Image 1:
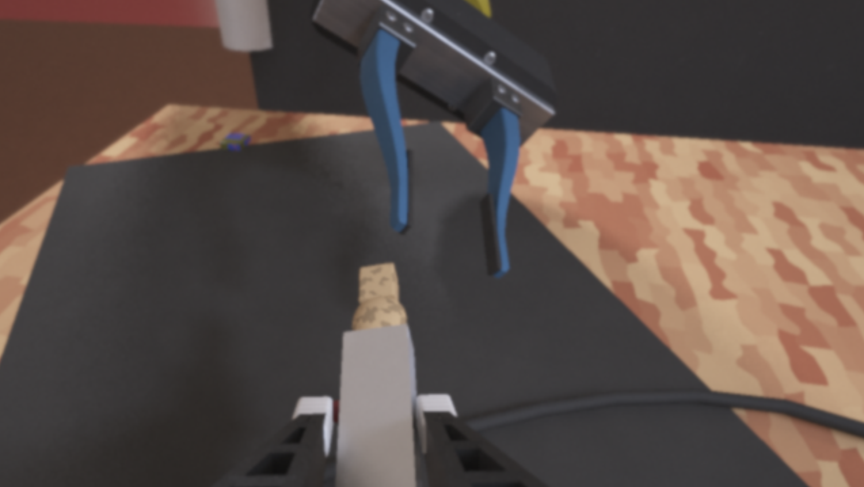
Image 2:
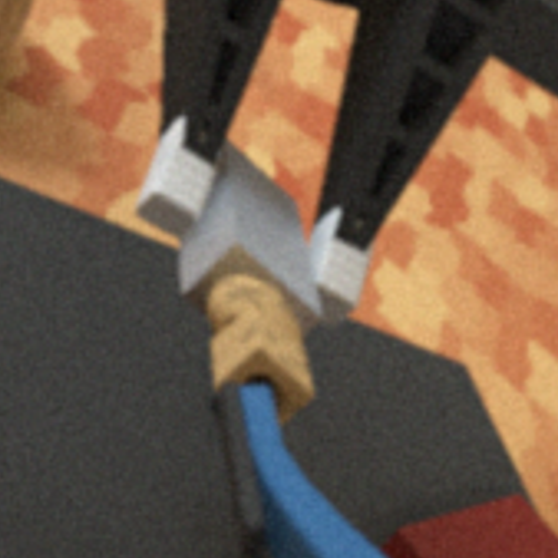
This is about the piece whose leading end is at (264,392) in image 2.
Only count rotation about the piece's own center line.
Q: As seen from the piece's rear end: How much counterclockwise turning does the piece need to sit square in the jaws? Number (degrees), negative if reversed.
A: -11
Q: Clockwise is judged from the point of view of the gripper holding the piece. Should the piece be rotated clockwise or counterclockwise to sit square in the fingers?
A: Clockwise
